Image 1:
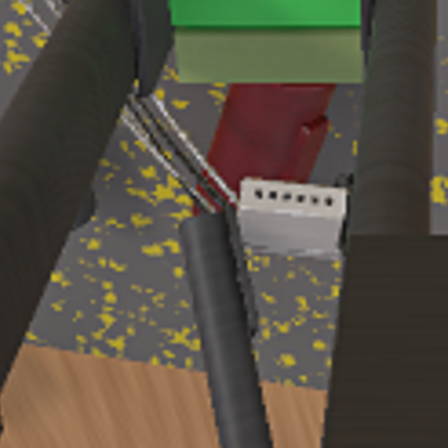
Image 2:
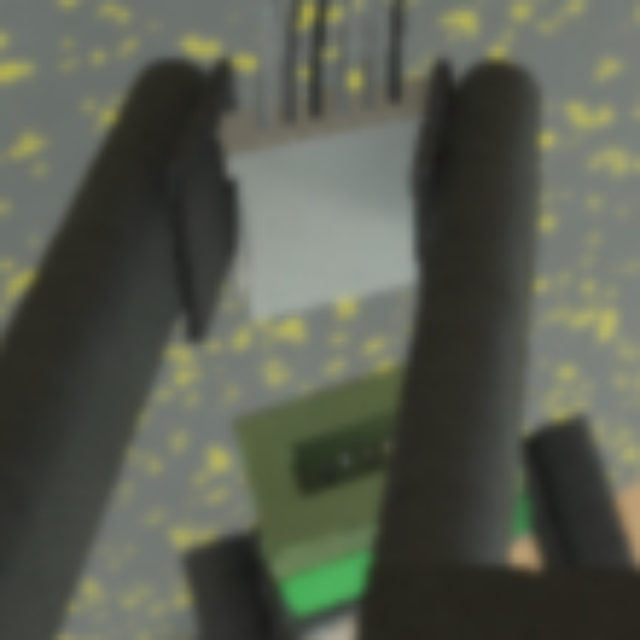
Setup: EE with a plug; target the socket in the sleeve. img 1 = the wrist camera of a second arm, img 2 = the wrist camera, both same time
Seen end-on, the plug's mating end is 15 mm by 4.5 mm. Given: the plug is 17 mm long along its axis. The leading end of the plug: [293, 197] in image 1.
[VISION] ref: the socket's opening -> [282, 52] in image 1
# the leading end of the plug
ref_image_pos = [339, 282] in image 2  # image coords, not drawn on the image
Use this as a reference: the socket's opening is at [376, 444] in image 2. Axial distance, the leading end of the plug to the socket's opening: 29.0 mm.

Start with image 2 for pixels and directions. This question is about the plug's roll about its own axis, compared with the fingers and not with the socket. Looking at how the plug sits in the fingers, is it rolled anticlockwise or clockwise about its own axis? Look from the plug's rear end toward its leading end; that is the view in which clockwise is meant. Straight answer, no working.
Anticlockwise
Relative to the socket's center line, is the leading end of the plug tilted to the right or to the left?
Left
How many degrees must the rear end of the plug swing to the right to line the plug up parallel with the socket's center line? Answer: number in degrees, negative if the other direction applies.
-9
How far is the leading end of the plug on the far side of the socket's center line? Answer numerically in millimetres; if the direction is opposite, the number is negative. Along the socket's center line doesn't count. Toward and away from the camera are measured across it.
4
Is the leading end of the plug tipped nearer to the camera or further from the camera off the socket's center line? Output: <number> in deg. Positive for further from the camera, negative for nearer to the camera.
-25
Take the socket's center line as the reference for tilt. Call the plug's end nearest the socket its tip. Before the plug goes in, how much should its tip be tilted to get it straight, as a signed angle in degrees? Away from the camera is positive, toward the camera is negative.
+25°
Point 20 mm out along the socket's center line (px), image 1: [291, 171]
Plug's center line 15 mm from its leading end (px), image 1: [288, 234]
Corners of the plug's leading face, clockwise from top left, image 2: [239, 285], [423, 243], [439, 279], [250, 323]
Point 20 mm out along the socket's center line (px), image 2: [355, 373]
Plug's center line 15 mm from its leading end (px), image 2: [330, 131]
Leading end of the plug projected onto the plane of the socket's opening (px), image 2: [371, 396]
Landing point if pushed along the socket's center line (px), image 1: [281, 31]
